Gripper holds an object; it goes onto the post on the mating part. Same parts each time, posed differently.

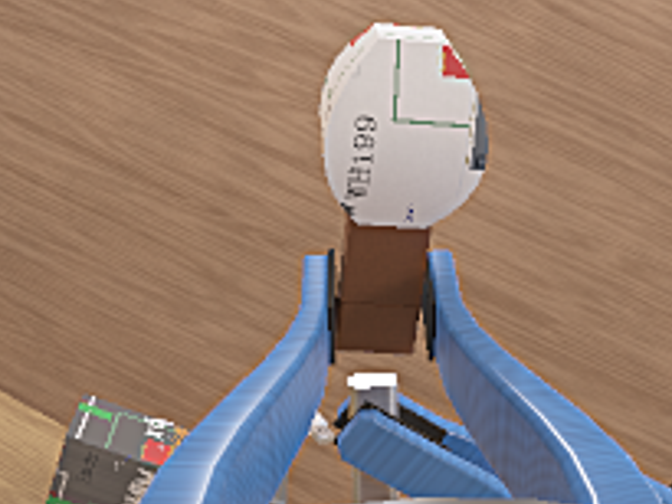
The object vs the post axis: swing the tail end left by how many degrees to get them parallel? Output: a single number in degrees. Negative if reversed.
7
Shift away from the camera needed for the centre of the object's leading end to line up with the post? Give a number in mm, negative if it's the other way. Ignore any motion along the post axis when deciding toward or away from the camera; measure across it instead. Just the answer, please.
4.9
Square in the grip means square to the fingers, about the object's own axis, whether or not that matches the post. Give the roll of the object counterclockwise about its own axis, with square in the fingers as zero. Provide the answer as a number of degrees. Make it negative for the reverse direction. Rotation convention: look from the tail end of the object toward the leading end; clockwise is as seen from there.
2
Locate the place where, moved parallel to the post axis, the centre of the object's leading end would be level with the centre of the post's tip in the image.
(374, 395)
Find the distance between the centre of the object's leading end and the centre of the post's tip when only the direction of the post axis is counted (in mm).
11.1 mm

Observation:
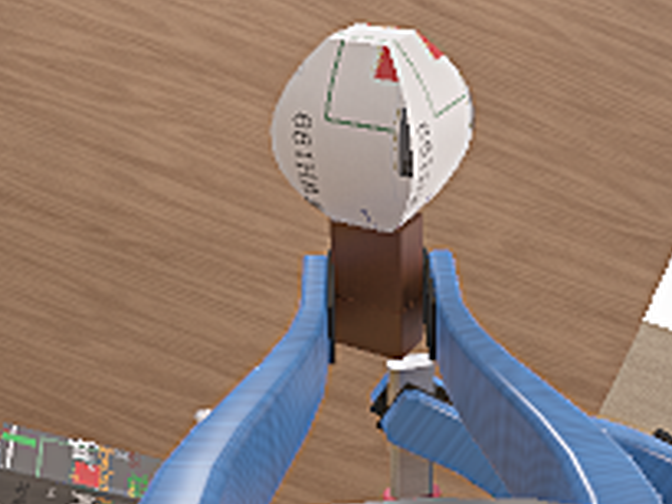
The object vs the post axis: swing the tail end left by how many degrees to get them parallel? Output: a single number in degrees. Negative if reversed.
0
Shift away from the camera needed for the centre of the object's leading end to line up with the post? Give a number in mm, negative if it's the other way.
11.3
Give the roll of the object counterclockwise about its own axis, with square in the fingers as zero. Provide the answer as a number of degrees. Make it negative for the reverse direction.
-31
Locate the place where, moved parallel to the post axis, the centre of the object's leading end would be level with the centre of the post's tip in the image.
(380, 396)
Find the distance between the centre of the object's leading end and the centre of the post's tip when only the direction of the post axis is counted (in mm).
11.4 mm

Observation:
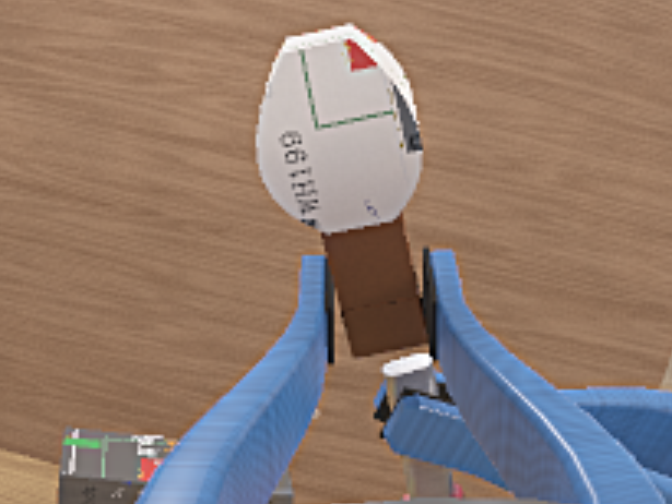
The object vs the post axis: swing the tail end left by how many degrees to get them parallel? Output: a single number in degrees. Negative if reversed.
-2
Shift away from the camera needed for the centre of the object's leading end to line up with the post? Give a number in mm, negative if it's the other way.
-0.9
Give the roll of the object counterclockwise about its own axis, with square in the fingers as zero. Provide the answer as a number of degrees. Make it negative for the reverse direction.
0
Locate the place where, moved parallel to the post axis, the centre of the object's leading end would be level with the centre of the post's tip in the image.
(395, 363)
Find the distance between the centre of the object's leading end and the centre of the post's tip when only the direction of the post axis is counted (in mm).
5.0 mm

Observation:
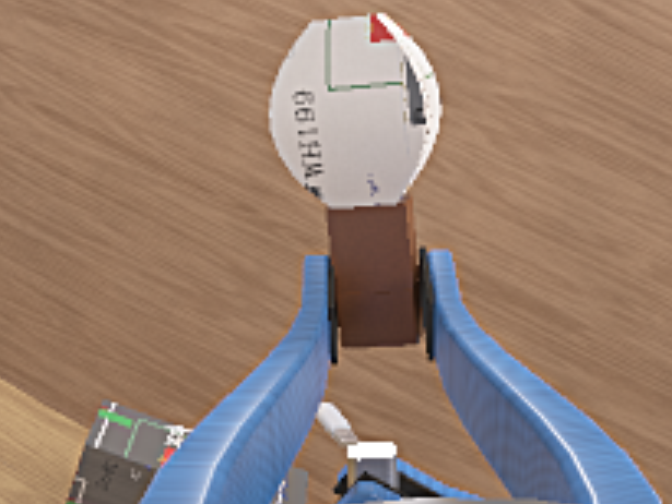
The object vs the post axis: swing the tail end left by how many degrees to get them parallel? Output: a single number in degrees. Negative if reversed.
-5
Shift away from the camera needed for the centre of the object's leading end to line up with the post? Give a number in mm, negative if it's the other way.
-2.9
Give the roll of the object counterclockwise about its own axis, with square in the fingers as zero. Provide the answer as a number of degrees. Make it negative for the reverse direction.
-11
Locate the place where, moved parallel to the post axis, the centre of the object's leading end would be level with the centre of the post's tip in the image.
(385, 440)
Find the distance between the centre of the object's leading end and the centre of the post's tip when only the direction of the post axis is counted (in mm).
21.1 mm

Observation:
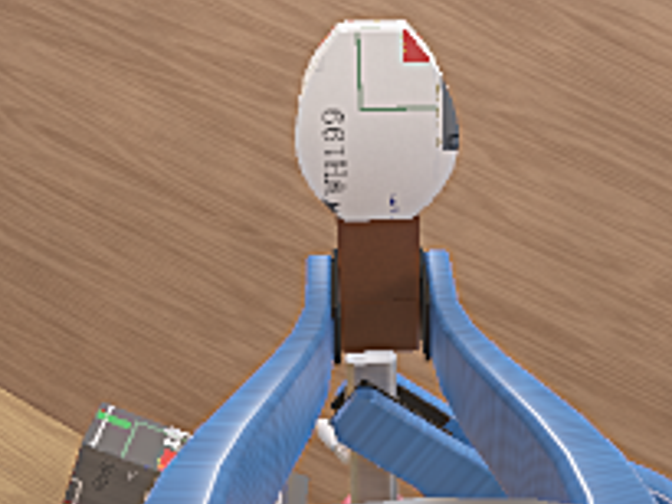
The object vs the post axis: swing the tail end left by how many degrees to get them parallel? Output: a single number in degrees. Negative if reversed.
0
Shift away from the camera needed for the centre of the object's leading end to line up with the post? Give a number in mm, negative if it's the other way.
0.1
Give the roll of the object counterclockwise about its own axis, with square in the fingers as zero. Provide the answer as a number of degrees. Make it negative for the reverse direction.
0
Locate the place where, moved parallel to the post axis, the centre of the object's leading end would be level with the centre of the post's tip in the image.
(380, 357)
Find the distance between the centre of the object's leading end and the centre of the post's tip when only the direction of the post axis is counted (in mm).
3.2 mm
